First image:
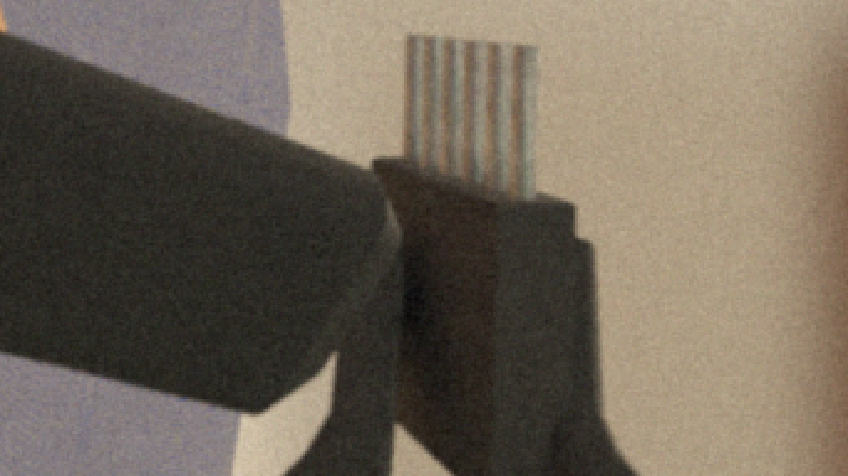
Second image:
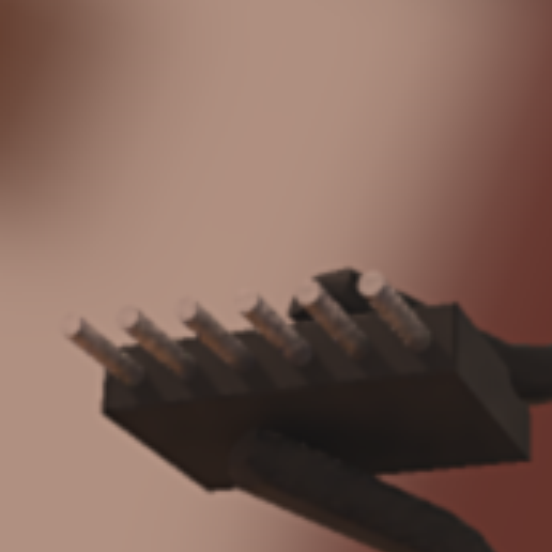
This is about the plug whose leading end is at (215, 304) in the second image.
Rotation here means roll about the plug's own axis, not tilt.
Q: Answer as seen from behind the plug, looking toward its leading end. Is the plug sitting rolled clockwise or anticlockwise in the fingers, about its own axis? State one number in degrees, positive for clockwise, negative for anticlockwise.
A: 21

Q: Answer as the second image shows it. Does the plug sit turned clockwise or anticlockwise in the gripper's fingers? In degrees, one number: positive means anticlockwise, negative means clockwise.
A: 21
